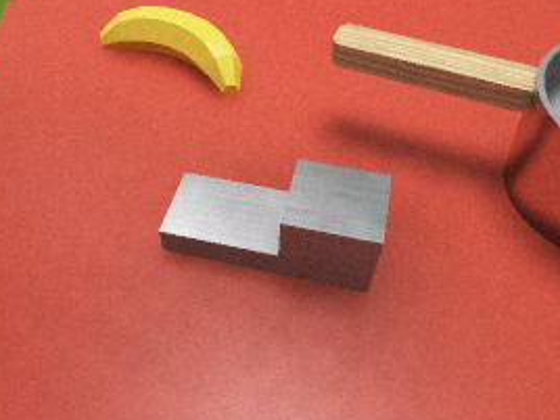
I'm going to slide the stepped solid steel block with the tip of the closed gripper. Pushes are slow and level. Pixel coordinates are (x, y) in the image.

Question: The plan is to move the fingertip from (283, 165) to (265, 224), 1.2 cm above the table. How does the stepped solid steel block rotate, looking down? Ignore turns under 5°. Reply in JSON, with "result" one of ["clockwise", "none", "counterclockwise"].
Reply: {"result": "counterclockwise"}
